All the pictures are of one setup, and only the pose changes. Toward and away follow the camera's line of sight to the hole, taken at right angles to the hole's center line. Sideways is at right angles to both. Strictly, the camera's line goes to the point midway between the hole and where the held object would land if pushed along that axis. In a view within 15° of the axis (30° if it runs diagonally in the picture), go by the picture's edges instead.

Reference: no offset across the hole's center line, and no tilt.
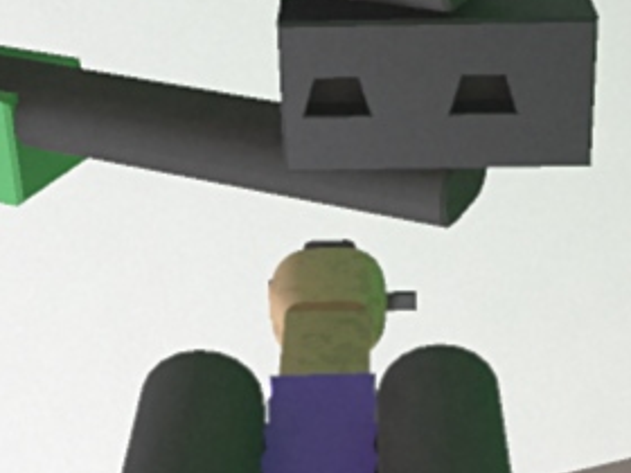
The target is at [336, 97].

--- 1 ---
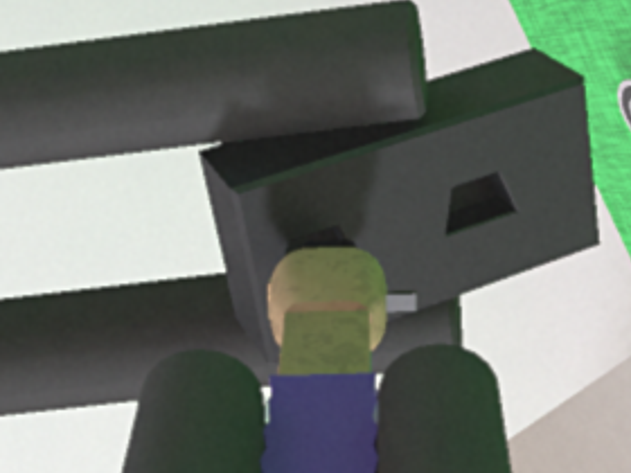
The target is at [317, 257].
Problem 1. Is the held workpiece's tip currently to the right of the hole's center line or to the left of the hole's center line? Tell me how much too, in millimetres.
right, 1.7 mm
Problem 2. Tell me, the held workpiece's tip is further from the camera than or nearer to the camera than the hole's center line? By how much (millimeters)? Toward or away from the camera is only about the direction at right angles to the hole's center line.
0.0 mm
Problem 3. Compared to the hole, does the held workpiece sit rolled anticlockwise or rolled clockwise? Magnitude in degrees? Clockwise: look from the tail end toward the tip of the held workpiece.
clockwise, 7.6 degrees

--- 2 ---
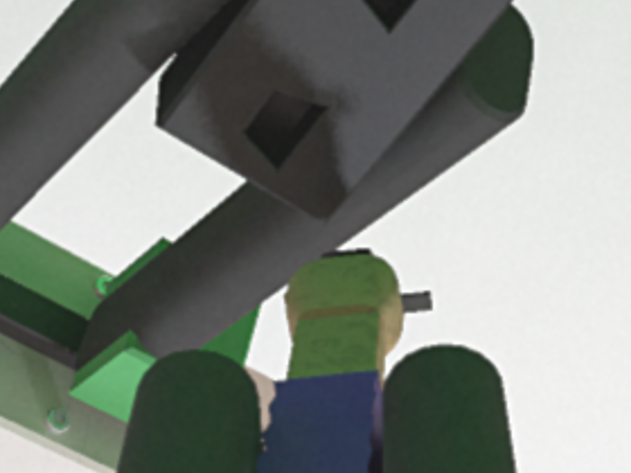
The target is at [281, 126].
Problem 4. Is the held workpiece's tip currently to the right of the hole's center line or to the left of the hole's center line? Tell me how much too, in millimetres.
right, 7.4 mm
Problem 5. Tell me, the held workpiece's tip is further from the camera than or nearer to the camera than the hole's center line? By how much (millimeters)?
further, 19.4 mm
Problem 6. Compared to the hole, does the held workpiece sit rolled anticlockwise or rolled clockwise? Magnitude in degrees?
clockwise, 44.8 degrees

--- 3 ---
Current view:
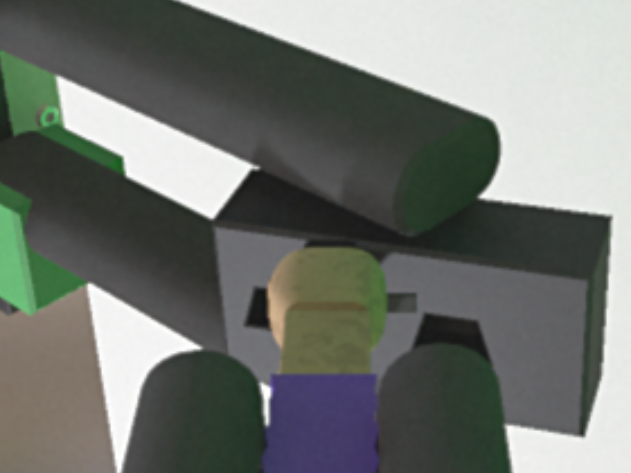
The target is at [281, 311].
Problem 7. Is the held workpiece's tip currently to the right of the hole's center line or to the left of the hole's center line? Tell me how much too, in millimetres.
right, 1.7 mm
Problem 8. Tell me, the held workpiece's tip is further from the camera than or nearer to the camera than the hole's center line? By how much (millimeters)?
nearer, 14.8 mm
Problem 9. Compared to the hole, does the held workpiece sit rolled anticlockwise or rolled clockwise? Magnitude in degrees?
clockwise, 1.8 degrees

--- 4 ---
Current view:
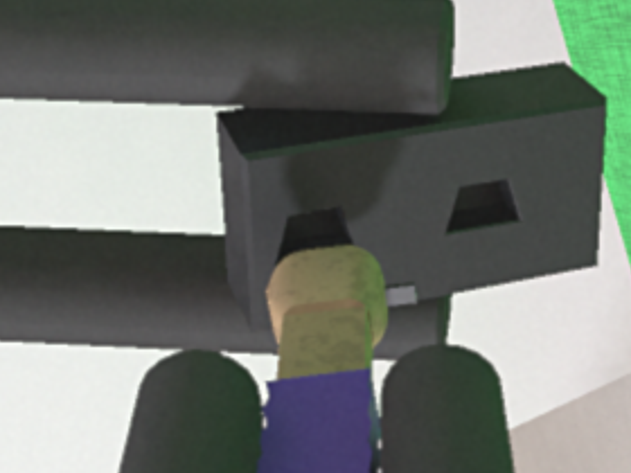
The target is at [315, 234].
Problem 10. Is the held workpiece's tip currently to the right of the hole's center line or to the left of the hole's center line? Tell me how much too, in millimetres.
right, 0.3 mm
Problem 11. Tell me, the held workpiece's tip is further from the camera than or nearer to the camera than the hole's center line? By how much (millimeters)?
further, 1.5 mm
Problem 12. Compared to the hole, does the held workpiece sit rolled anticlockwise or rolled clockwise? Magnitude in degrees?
anticlockwise, 6.5 degrees

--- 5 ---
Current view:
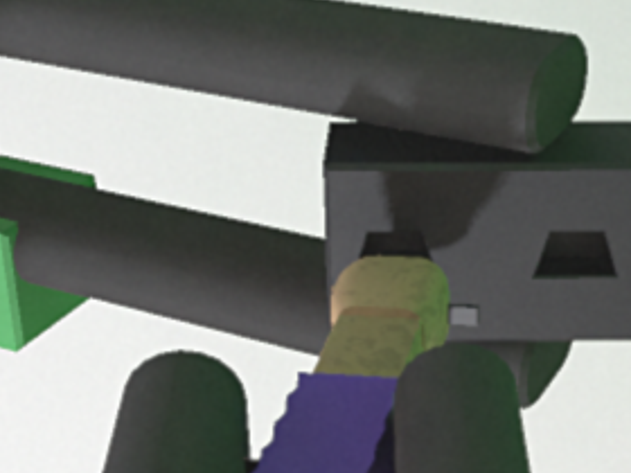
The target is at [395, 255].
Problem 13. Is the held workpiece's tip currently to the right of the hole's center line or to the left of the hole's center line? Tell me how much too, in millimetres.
right, 2.0 mm
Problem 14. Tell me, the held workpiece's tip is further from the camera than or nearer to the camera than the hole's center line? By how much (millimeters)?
nearer, 0.1 mm
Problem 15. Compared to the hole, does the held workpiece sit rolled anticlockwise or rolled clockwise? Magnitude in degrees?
anticlockwise, 2.0 degrees

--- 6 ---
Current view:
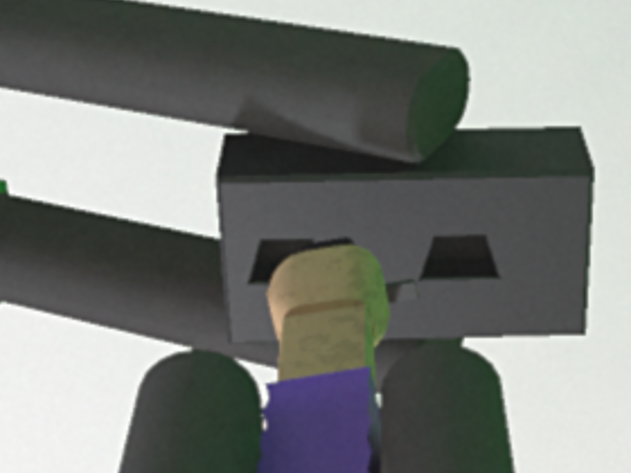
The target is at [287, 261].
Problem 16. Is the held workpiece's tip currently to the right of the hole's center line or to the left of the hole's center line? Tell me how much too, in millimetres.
right, 6.2 mm
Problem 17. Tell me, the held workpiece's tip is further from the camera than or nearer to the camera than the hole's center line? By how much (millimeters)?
nearer, 7.9 mm
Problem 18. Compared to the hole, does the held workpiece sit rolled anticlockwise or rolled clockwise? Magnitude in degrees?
anticlockwise, 9.2 degrees

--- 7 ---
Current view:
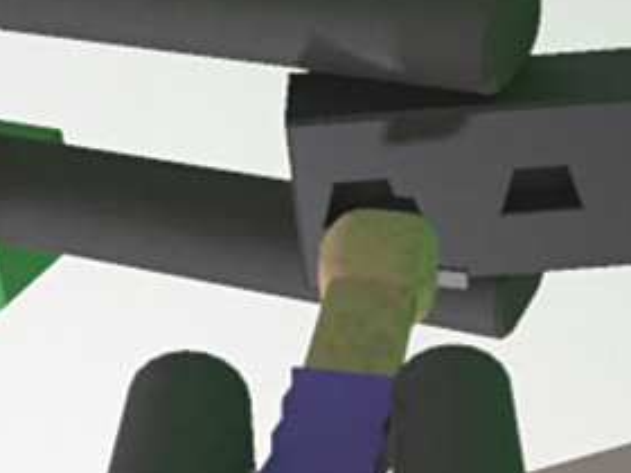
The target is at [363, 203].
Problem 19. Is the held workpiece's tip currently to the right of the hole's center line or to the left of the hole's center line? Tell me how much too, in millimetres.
right, 4.4 mm
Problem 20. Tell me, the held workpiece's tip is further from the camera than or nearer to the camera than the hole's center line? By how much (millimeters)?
nearer, 3.9 mm
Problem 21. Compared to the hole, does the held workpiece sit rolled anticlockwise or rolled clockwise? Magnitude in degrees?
clockwise, 4.1 degrees
